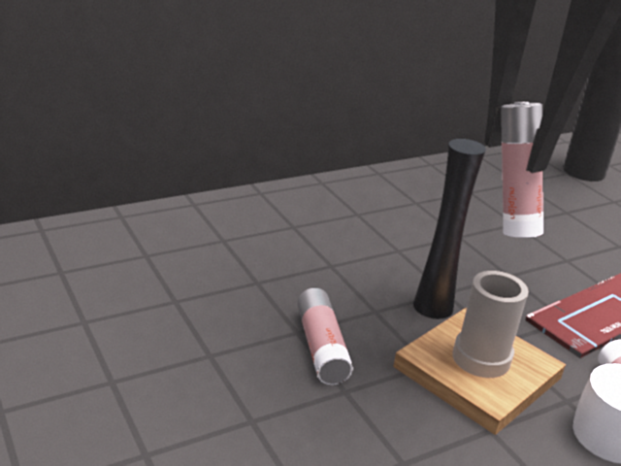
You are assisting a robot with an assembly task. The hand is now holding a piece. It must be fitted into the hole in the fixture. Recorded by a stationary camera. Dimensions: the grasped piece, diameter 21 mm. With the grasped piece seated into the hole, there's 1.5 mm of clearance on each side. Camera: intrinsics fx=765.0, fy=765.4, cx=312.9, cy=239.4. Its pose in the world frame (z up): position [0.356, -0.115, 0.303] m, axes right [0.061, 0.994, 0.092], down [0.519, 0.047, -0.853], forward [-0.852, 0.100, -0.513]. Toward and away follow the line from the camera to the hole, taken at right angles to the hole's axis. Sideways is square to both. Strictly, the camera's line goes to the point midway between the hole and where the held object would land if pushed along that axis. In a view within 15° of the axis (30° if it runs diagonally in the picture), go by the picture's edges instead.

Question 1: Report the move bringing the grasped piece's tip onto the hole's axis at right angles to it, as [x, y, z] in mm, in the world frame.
[-0.5, -4.6, 0.0]
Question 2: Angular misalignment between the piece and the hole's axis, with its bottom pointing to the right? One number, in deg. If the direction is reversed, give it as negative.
15
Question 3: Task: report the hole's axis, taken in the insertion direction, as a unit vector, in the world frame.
[0.00, 0.00, -1.00]
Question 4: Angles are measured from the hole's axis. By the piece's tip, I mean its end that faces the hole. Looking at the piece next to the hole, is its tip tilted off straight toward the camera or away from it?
Its tip is tilted off toward the camera.
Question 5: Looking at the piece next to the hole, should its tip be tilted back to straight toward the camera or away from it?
Its tip should be tilted back away from the camera.
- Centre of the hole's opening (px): (500, 285)
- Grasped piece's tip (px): (523, 233)
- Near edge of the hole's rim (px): (497, 296)
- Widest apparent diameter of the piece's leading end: 39 px
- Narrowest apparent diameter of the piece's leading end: 8 px
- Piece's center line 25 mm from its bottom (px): (522, 188)
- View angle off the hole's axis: 58 degrees
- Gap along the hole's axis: 35.6 mm
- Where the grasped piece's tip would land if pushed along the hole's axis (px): (508, 286)
